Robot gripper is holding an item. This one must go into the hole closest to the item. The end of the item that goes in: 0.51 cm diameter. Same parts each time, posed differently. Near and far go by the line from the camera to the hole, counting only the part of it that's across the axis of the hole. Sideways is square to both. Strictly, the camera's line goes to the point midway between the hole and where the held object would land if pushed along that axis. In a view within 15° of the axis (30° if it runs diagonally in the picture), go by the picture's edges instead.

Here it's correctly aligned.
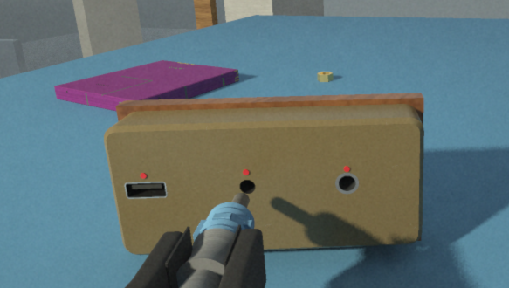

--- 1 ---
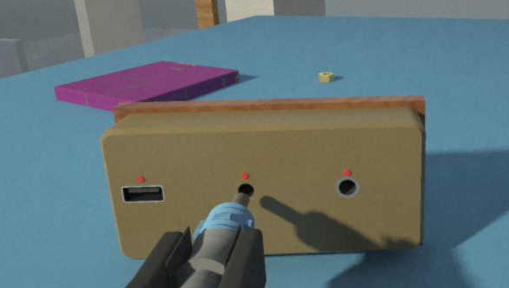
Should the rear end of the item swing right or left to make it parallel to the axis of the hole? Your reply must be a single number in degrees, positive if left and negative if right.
0
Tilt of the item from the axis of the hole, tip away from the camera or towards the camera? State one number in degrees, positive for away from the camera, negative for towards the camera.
0
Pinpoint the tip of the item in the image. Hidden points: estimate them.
[241, 199]
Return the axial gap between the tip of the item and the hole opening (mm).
6

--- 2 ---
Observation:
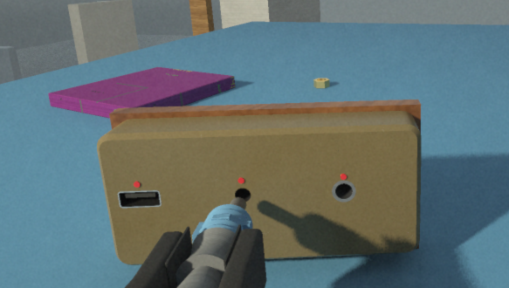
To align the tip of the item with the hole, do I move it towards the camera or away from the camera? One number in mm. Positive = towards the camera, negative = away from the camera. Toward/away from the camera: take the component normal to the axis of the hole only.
0
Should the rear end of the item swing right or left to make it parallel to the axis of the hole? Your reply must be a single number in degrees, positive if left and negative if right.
0
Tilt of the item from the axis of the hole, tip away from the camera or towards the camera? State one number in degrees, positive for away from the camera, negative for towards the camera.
3
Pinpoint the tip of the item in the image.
[238, 204]
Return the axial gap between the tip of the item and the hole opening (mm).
6

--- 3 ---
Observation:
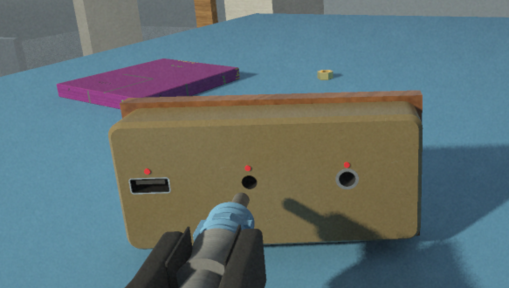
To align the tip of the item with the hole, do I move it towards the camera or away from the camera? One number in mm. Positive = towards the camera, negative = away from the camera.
0
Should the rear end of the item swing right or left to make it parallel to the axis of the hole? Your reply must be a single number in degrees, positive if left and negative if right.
0
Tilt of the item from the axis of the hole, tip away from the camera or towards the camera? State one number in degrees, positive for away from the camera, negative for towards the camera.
0
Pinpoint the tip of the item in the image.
[241, 199]
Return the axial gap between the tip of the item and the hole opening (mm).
11

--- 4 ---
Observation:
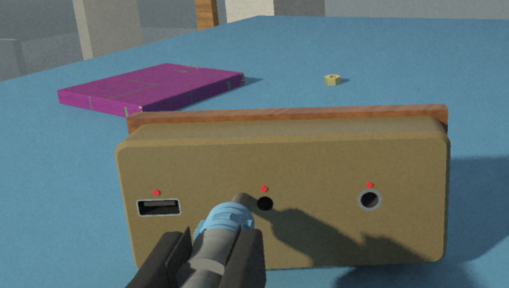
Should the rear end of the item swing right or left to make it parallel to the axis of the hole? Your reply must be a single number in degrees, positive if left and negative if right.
0
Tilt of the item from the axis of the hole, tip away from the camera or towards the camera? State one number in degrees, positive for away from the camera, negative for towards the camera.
0
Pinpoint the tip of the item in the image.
[241, 199]
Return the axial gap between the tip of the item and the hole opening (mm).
0

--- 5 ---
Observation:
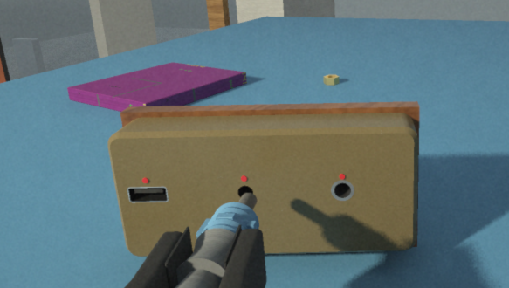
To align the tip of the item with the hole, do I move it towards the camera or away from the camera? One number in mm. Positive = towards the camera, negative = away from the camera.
-5
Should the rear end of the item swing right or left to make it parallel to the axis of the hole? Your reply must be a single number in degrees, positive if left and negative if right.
-3
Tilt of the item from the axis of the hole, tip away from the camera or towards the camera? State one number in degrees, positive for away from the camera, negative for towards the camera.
-1
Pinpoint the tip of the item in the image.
[249, 199]
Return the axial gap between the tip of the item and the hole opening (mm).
11

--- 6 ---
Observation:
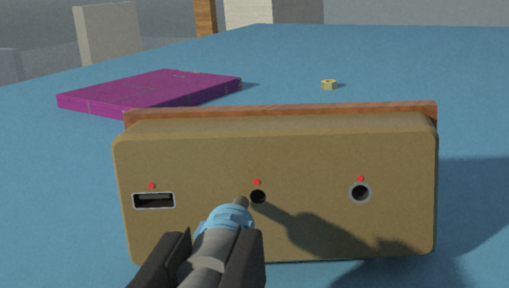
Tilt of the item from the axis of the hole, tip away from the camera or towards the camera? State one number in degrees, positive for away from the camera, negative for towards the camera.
1
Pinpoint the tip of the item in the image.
[241, 202]
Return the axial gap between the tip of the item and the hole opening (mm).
4
